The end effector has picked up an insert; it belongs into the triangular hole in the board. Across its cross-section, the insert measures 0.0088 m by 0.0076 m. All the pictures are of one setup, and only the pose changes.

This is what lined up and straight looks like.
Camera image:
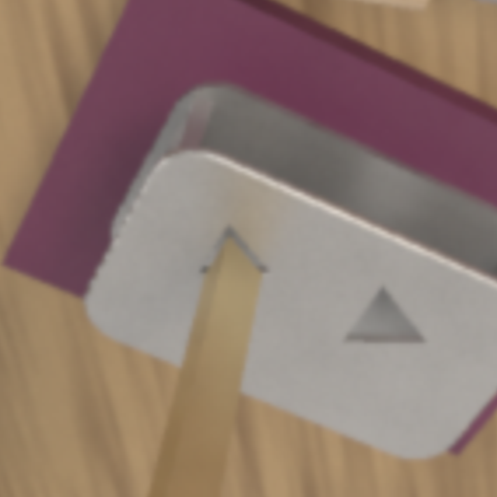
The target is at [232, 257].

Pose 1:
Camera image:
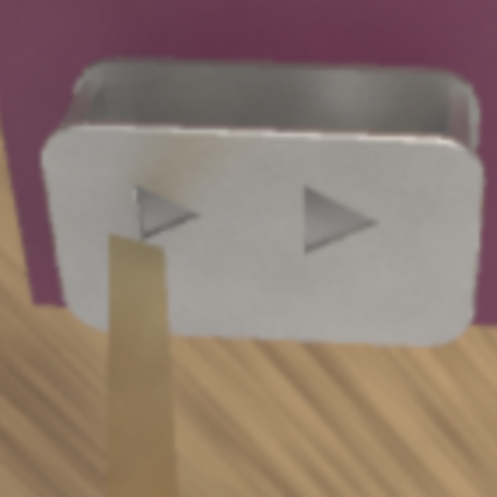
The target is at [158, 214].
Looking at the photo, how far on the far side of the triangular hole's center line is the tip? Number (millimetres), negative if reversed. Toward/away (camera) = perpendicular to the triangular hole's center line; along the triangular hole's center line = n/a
4

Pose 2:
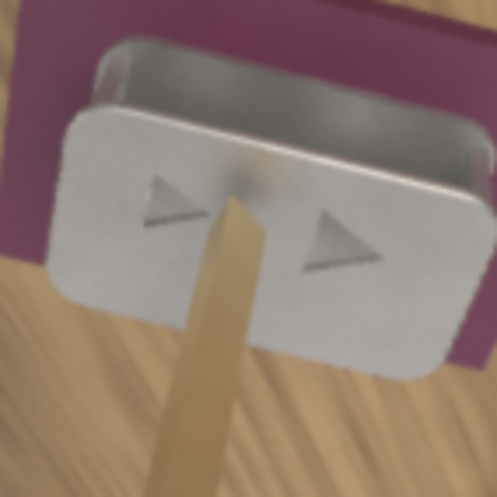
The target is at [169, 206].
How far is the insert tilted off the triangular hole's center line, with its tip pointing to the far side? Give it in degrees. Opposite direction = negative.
-6
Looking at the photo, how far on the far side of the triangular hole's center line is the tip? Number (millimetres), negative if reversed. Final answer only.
-4

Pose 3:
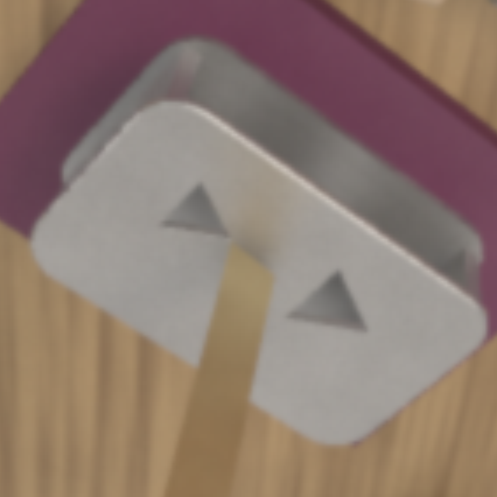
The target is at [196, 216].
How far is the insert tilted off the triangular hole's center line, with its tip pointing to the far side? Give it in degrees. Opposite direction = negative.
1
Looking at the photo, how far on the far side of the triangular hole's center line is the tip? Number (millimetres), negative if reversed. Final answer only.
7
